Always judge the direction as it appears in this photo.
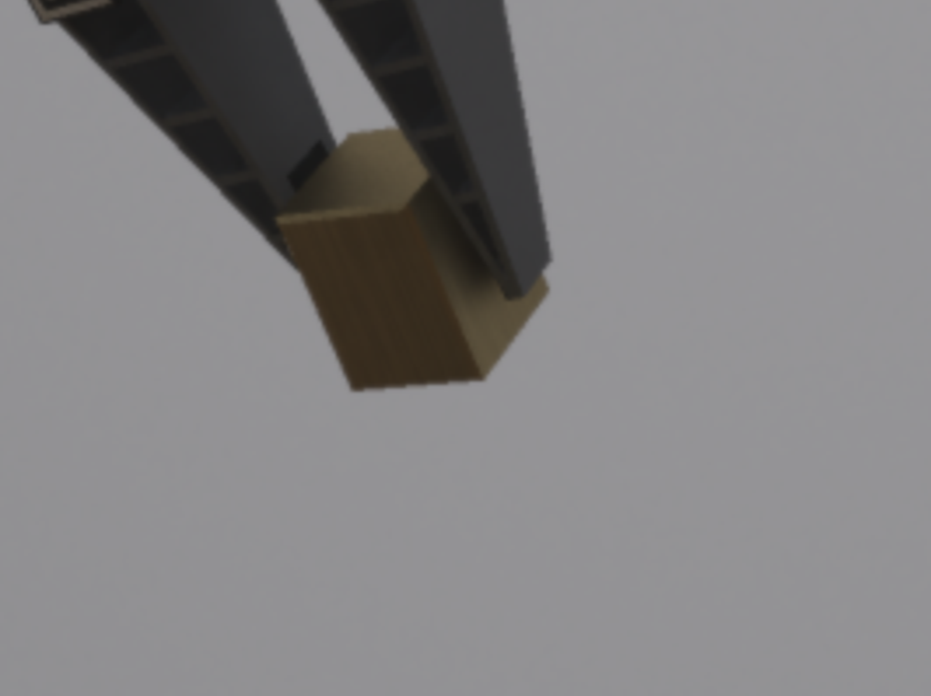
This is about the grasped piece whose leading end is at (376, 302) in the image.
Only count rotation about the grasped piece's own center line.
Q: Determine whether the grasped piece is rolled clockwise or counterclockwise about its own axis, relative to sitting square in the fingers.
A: clockwise

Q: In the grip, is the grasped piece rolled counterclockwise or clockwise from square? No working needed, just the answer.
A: clockwise
